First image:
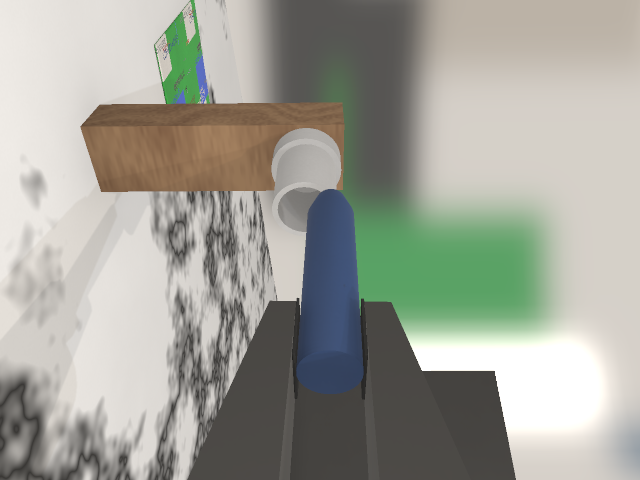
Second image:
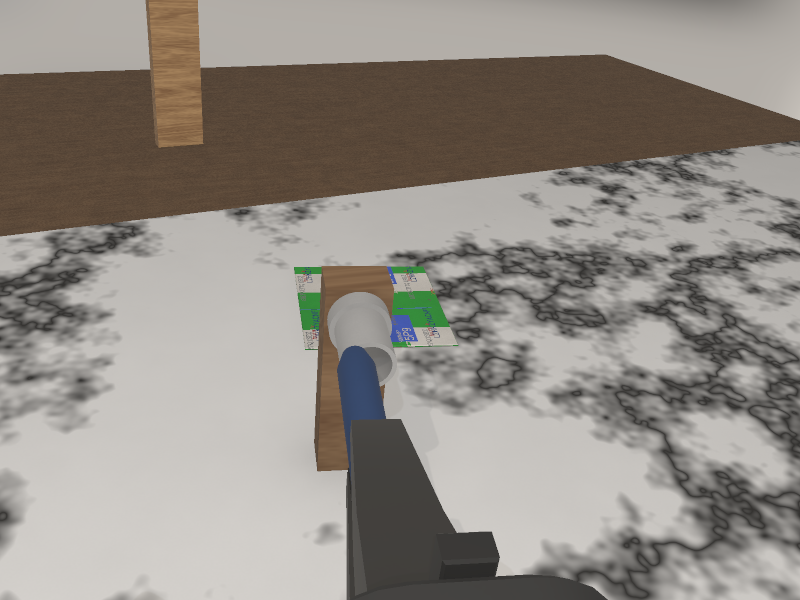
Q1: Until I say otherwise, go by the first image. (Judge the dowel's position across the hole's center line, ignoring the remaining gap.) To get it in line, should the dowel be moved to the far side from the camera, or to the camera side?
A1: To the far side from the camera, 6.4 mm.

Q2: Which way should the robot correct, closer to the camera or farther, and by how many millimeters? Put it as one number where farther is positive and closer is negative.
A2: +6.4 mm

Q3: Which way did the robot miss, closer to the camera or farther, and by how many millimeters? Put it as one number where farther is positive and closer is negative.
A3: -6.4 mm

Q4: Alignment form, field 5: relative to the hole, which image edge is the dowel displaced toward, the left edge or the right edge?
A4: Right edge

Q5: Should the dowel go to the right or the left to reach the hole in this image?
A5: The left

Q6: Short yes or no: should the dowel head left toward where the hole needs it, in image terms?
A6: Yes
